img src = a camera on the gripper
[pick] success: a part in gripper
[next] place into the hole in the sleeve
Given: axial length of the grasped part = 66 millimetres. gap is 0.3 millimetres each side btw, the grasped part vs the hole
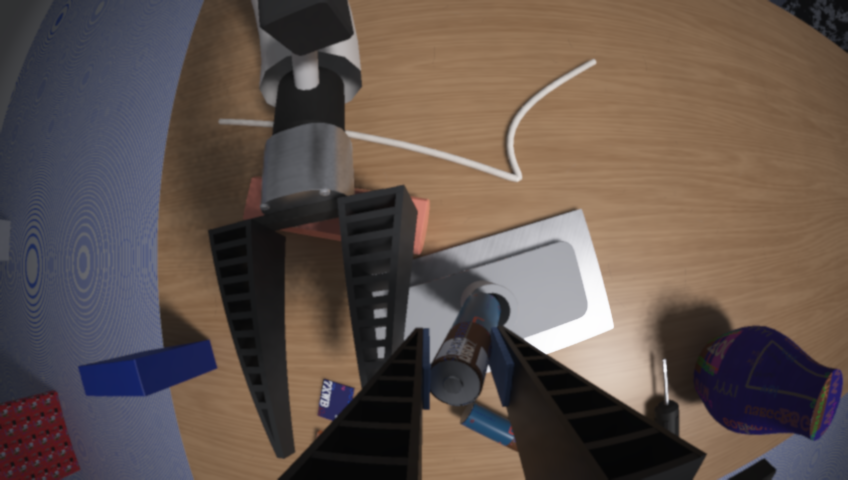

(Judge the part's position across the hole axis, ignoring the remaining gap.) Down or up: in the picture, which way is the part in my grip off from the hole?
up

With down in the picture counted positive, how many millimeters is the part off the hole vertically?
-1.5 mm

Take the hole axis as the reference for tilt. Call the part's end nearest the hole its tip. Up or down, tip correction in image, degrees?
Down 14°

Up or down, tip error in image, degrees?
Up 14°

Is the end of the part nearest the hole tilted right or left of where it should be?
right

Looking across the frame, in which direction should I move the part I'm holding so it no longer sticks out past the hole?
To the right.

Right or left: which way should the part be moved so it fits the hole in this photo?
right

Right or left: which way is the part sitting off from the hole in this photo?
left
